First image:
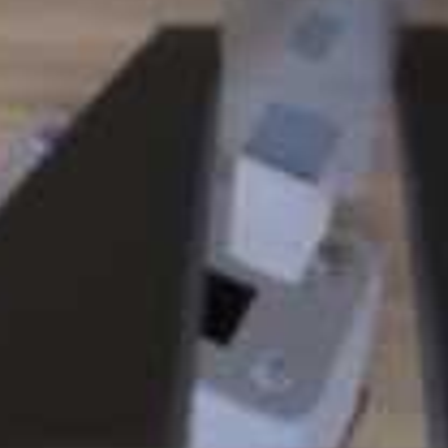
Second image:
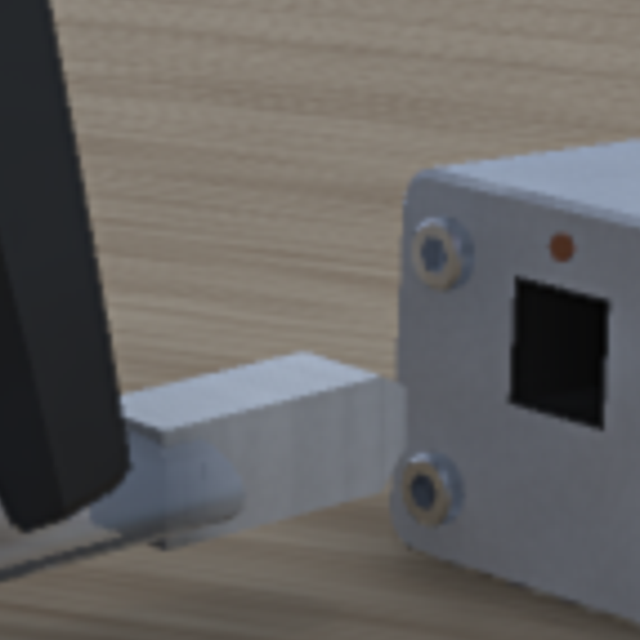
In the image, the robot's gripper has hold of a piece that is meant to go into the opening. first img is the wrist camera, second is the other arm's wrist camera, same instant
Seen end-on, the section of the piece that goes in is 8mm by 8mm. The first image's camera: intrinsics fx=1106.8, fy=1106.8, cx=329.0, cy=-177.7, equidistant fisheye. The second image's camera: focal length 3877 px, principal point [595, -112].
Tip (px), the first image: [275, 258]
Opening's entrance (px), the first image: [209, 303]
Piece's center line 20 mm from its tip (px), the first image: [291, 151]
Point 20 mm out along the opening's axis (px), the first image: [203, 216]
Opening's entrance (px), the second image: [558, 352]
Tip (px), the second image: [383, 410]
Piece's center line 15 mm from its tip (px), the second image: [208, 455]
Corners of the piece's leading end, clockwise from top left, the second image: [362, 373], [404, 386], [404, 448], [363, 434]
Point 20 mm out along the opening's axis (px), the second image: [340, 394]
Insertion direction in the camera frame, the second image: [0.69, -0.05, 0.72]
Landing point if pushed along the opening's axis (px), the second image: [488, 389]
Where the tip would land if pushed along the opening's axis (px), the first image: [274, 298]

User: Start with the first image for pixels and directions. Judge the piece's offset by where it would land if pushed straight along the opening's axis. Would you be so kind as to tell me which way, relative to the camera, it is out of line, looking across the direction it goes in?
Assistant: Away from the camera

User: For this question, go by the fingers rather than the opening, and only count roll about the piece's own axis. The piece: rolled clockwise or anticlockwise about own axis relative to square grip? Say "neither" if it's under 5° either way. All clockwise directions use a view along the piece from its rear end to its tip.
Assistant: Clockwise

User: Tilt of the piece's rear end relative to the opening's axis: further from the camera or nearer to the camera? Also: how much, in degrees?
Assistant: Further, 2°

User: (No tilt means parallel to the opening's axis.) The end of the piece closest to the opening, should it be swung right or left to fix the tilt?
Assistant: It should be swung right.

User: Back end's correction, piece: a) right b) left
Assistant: b

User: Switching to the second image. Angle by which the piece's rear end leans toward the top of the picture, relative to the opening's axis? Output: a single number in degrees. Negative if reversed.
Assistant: -3

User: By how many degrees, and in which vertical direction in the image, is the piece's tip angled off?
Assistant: 3° up
